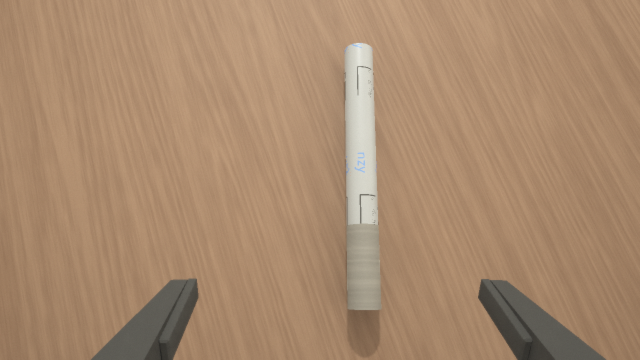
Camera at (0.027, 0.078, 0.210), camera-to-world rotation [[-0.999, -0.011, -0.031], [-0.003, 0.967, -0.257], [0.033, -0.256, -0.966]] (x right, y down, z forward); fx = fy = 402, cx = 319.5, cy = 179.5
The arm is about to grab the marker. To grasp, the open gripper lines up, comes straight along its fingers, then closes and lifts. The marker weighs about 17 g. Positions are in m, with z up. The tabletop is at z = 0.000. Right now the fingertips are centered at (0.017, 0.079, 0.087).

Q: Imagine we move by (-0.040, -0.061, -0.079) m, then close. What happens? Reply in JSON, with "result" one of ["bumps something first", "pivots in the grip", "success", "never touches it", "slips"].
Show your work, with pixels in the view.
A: Open fingertips: (323, 166) and (479, 168)
Their height above the table: 0.008 m
Way in: clear.
The fingers overlap it by 0.013 m from their tips.
Width at the pads: 0.015 m
Once gripped, the pads press on it head-on.
Weight: about 17 g
Center of mass: (361, 169)
The pads can hold that.
Answer: {"result": "success"}

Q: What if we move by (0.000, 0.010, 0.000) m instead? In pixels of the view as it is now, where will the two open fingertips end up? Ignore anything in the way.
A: (195, 325) and (482, 324)

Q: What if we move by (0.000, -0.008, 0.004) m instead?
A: (197, 257) and (481, 258)

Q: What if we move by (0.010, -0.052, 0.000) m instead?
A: (178, 121) and (432, 124)

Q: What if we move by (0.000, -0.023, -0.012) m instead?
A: (212, 215) and (457, 216)

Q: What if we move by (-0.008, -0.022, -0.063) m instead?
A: (256, 236) and (435, 237)

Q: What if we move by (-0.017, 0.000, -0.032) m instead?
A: (267, 287) and (488, 287)
